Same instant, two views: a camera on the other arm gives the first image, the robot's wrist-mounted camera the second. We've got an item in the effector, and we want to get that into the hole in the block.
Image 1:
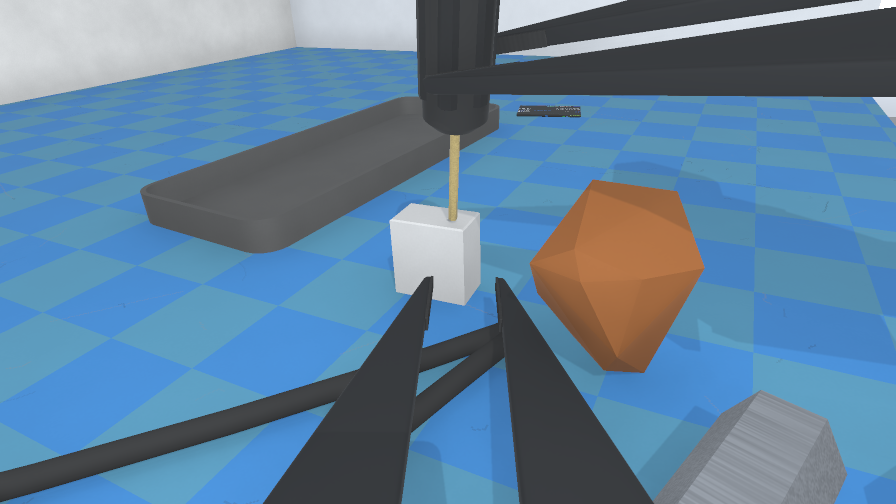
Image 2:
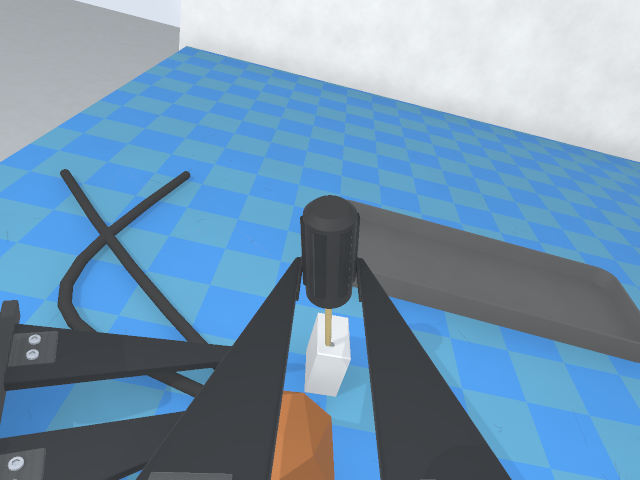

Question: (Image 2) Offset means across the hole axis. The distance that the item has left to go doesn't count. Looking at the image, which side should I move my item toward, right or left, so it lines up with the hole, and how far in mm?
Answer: Right, 1.8 mm
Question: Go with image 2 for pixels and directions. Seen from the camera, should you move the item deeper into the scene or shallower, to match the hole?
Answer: Deeper
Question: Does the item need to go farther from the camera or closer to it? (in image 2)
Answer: Farther from the camera, by 2.2 mm.
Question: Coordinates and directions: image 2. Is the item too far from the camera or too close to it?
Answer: Too close to the camera, by 2.2 mm.
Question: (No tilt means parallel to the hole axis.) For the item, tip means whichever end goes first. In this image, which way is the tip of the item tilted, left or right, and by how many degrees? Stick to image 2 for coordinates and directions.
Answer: Right, 10 degrees
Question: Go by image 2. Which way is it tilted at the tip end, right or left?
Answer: right
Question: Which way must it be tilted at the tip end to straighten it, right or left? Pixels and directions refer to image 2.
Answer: left
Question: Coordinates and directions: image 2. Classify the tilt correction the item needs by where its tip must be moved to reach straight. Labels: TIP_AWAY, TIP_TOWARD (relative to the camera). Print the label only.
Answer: TIP_TOWARD
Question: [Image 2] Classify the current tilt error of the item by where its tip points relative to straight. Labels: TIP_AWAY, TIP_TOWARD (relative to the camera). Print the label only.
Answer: TIP_AWAY
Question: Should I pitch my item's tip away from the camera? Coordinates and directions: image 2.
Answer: No.
